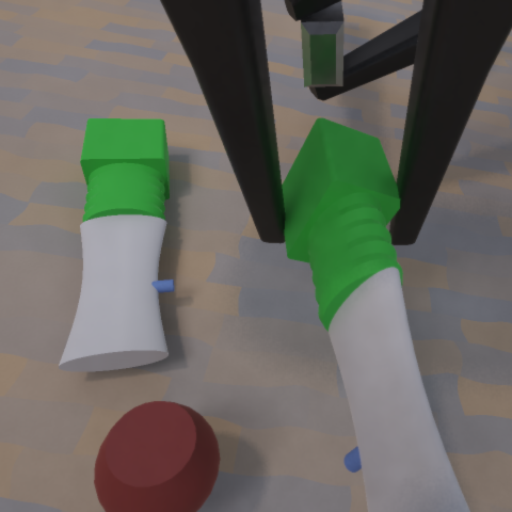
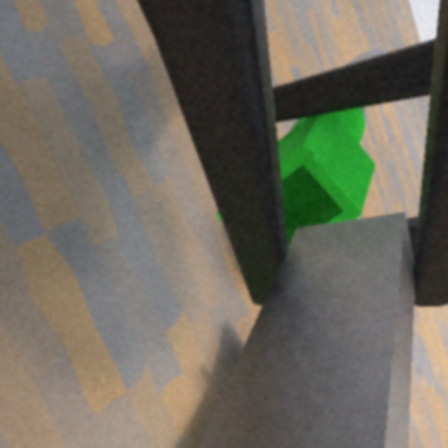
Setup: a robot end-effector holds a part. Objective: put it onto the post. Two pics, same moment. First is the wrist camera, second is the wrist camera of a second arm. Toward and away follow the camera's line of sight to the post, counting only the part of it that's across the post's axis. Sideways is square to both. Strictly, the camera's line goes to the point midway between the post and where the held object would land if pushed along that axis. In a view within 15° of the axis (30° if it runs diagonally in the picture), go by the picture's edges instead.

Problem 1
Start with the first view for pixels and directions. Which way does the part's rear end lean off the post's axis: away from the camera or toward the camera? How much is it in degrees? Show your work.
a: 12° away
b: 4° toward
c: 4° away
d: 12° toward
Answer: If it were straight, the part would be seen about 43° from end-on
It's seen about 39° from end-on
Its rear end leans 43 - 39 = 4° toward the camera, so its leading end points away from the camera
So: b

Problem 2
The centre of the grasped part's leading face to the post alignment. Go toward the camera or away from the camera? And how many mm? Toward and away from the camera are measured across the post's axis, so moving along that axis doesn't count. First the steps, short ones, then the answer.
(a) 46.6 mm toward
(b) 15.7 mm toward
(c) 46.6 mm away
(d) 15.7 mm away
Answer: The first view: leading end at [327, 166], post at [323, 60]
The second view: leading end at [287, 214], post at [357, 245]
Let g be the gap along the axis, d the offset away from the first view's camera, and s the offset to the right in the first view
s ≈ -0.6 mm
In the first view it looks 24.4 mm out along the axis: 0.51 g + 0.86 d = 24.4
In the second view it looks 2.8 mm out along the axis: 0.39 g - 0.32 d + 0.86 s = 2.8
Solving: g = 21.4 mm, d = 15.7 mm
So: b

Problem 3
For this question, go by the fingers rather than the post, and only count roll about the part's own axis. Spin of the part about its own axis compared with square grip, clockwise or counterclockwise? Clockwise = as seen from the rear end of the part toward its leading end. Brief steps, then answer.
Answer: Across its leading end, its midline runs from [296, 156] to [357, 176]
Square in the fingers, that would run from [293, 170] to [361, 163]
So it's rolled about 27° clockwise
So: clockwise

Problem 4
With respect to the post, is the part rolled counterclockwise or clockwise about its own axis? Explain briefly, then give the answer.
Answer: Across its leading end, its midline runs from [296, 156] to [357, 176]
Matched to the post, that would run from [293, 170] to [361, 163]
So it's rolled about 28° clockwise
So: clockwise

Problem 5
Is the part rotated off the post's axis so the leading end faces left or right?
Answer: left

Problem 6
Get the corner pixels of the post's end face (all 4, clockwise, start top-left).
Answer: [309, 34], [336, 34], [335, 84], [311, 84]

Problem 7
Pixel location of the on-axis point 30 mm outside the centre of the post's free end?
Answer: [328, 138]

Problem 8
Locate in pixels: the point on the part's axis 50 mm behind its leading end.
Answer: [370, 340]

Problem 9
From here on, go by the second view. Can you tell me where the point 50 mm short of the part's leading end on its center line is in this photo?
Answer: [331, 122]

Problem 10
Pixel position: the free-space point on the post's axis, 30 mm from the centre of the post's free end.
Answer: [371, 187]

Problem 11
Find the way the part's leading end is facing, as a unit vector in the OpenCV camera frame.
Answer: [-0.14, 0.57, -0.81]

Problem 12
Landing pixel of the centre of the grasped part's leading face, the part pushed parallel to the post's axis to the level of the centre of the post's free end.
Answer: [264, 259]

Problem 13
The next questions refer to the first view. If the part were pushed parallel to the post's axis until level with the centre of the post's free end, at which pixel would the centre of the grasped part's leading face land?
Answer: [324, 113]

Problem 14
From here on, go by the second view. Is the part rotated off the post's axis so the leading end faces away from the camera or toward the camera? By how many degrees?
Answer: away, 8°

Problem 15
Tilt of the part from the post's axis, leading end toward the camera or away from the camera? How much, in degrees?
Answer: away, 8°
